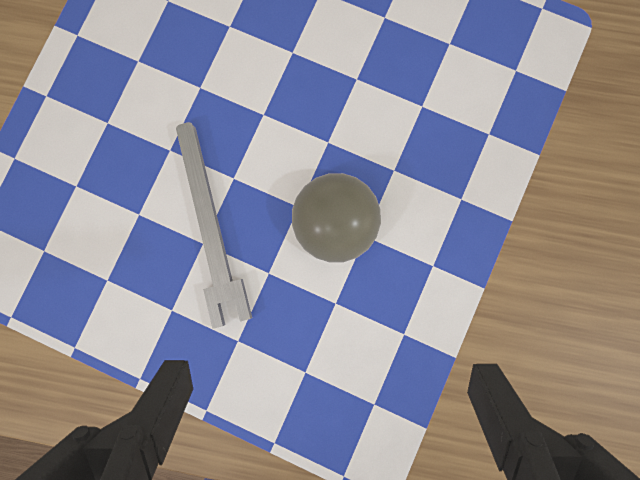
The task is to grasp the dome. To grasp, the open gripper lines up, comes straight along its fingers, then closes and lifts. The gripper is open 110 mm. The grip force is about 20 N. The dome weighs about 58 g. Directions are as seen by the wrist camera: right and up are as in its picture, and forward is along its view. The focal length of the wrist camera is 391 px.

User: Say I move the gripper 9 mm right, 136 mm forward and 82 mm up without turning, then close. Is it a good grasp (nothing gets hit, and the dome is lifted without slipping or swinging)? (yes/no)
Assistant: no

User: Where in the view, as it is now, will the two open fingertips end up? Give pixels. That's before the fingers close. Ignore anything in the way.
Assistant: (262, 202) and (410, 202)

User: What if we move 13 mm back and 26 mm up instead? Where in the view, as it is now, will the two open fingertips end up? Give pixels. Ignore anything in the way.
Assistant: (179, 316) and (483, 319)

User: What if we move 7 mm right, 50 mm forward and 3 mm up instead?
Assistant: (235, 335) and (445, 337)

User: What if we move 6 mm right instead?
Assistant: (205, 374) and (484, 378)

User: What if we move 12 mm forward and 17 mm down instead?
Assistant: (200, 404) and (459, 408)

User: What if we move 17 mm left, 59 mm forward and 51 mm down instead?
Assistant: (195, 431) and (396, 434)

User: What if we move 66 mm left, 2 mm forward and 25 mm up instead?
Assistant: (27, 312) and (300, 314)

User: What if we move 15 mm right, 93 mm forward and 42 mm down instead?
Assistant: (263, 389) and (437, 391)
